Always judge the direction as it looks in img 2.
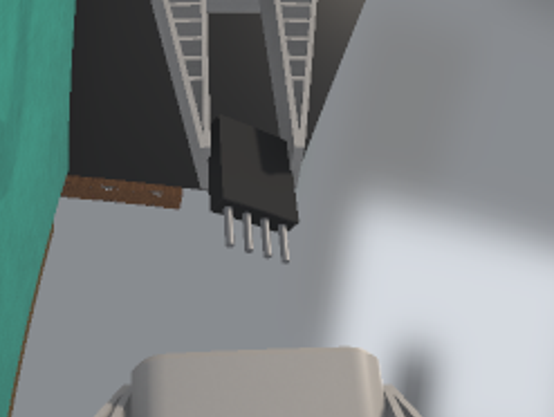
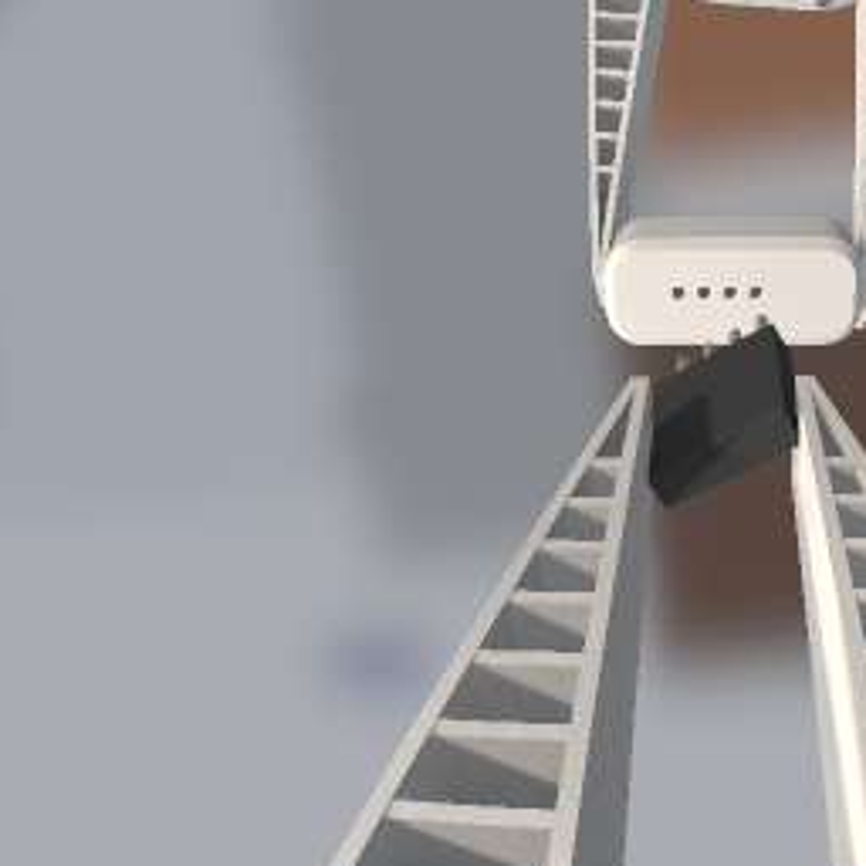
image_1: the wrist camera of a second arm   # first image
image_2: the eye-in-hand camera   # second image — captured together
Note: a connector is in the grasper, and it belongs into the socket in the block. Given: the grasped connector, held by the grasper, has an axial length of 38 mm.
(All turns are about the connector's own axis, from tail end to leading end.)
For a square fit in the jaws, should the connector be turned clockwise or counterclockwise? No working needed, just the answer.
Clockwise
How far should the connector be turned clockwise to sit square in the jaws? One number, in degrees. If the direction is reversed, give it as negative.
29.7
